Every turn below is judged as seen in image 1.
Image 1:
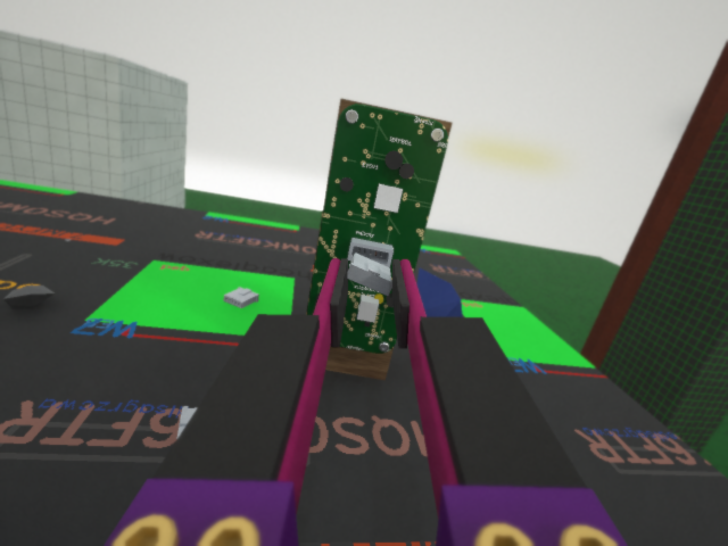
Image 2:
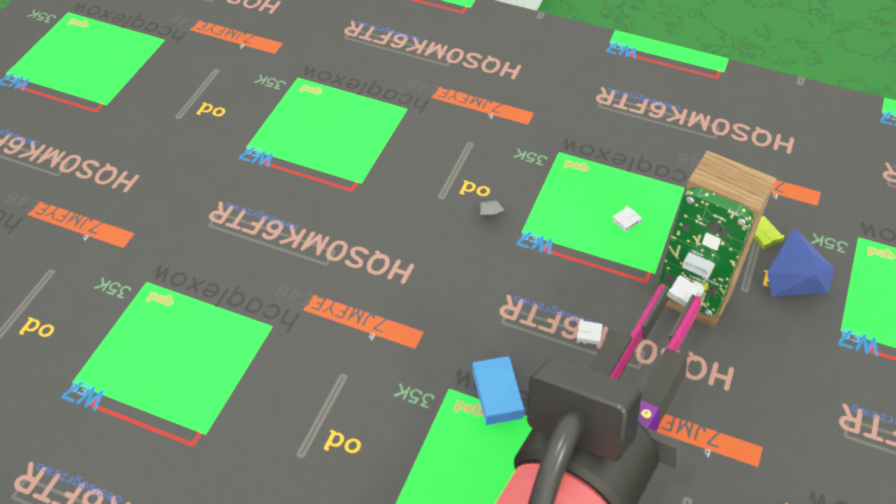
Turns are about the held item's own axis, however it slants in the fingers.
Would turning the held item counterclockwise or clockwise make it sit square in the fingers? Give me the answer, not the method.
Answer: Counterclockwise
